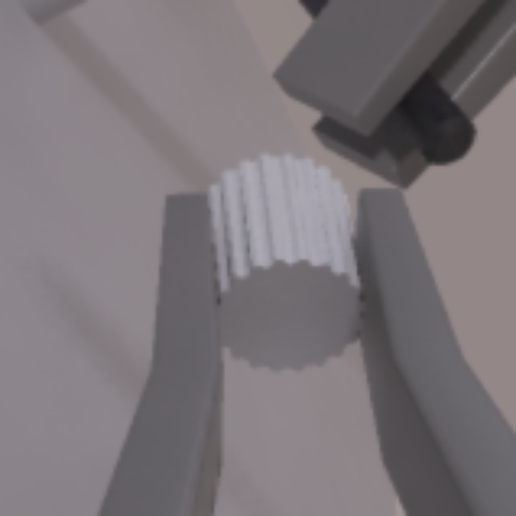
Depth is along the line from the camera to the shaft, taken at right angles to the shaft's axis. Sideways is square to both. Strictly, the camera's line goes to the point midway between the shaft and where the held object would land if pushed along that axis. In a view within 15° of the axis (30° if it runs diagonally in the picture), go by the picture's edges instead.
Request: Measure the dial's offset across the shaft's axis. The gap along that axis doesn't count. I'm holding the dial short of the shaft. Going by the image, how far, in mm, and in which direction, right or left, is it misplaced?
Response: 18 mm, left
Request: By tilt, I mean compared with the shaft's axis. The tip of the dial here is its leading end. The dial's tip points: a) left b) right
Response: b
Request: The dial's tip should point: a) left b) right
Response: a
